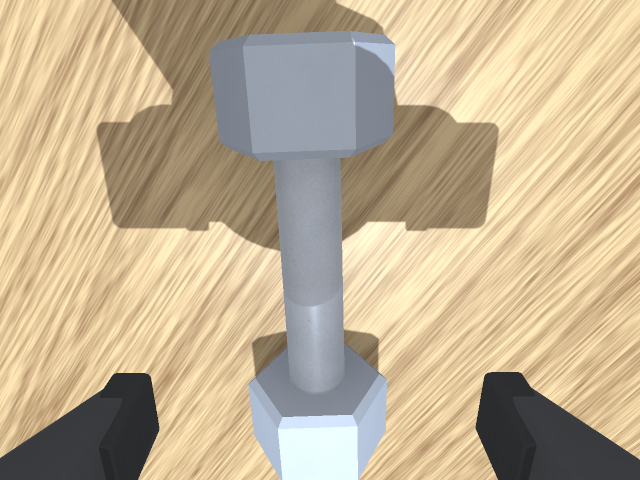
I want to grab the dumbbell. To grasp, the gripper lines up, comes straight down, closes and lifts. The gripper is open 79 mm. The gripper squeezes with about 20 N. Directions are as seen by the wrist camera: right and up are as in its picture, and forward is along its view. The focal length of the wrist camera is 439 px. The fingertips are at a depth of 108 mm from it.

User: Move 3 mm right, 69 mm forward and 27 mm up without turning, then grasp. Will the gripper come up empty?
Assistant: No
